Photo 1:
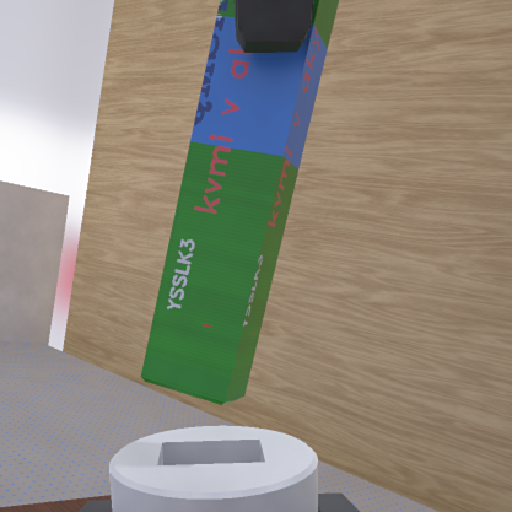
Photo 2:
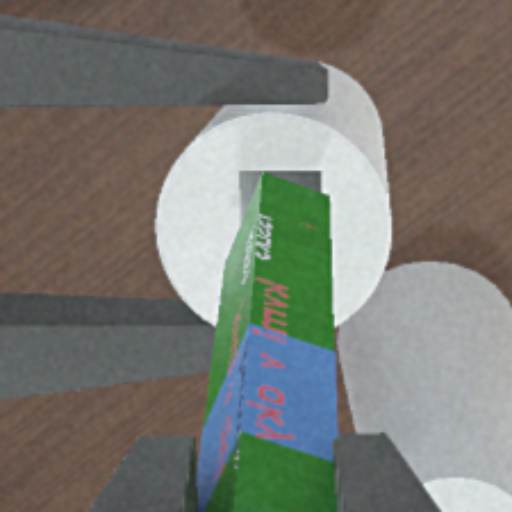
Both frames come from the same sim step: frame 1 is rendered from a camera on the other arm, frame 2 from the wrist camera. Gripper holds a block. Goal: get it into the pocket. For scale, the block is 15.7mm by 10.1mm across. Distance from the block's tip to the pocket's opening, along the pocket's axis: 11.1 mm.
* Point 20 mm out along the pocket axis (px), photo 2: (271, 262)
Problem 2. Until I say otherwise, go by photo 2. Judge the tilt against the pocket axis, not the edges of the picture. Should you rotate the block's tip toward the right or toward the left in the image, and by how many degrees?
Toward the right, 2°
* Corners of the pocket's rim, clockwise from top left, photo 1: (162, 442), (259, 439), (265, 462), (157, 465)
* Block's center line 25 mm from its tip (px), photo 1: (225, 246)
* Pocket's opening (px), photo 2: (281, 228)
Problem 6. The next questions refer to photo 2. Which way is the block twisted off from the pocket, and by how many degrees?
Clockwise, 22°
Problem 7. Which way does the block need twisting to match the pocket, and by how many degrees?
Counterclockwise, 22°
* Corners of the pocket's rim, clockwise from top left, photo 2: (239, 170), (321, 170), (322, 286), (241, 286)
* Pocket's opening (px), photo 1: (211, 451)
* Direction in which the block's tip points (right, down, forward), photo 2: [0.05, -0.45, 0.89]
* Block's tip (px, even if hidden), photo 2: (276, 227)
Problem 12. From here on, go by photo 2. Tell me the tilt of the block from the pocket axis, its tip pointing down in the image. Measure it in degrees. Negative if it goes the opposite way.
-15
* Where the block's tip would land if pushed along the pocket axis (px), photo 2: (281, 210)
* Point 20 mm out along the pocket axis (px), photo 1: (206, 339)
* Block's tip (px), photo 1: (192, 390)
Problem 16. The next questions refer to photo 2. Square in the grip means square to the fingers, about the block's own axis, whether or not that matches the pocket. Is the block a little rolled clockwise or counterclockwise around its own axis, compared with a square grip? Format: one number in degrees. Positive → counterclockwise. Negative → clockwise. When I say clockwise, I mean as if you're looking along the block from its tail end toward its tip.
-21
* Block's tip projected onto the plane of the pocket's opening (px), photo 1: (195, 452)
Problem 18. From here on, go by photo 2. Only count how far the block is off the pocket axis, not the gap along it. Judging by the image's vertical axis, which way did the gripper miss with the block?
Up
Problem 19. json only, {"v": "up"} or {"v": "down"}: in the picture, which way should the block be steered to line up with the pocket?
{"v": "down"}
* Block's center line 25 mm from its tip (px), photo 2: (271, 321)
